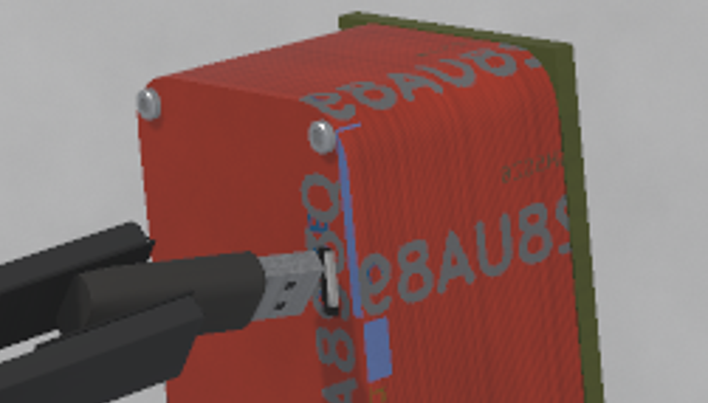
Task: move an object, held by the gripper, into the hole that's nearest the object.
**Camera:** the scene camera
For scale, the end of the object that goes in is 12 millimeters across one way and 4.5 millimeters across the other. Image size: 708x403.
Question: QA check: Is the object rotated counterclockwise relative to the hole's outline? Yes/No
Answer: No
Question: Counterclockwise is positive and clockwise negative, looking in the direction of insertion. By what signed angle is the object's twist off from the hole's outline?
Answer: -39°
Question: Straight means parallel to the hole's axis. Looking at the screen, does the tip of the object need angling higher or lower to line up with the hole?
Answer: Higher
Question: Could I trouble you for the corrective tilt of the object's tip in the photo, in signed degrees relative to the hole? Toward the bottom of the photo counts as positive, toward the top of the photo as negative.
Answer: -9°
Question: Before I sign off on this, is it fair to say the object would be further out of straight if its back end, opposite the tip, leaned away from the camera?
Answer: Yes
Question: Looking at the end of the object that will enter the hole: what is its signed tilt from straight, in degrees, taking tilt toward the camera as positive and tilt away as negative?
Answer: 4°
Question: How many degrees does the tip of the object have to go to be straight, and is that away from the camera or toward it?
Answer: 4°, away from the camera
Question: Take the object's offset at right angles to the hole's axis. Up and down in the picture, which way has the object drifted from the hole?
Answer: Up
